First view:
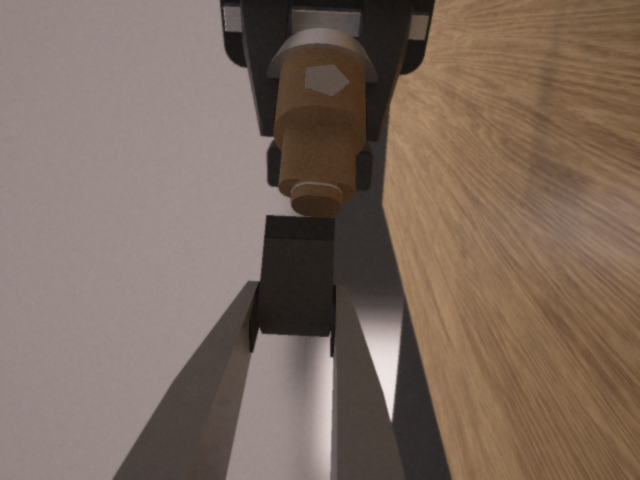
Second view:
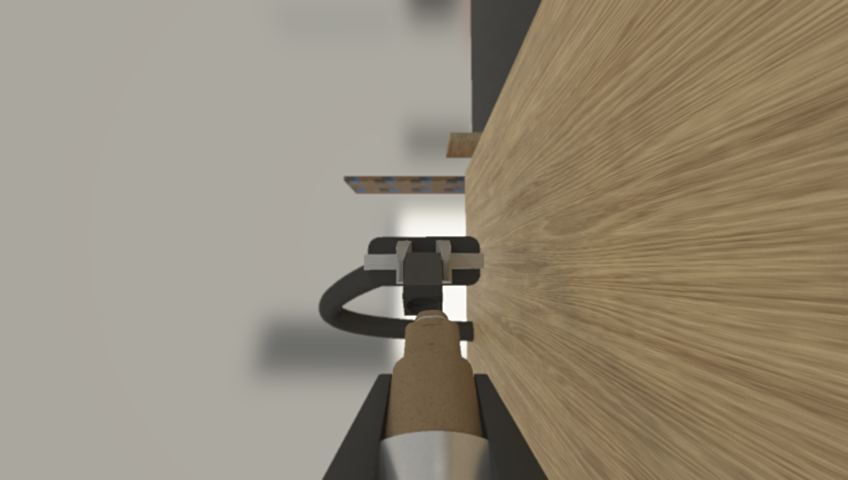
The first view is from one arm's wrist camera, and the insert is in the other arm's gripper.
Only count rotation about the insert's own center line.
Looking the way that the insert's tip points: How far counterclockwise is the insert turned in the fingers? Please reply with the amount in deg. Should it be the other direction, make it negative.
4
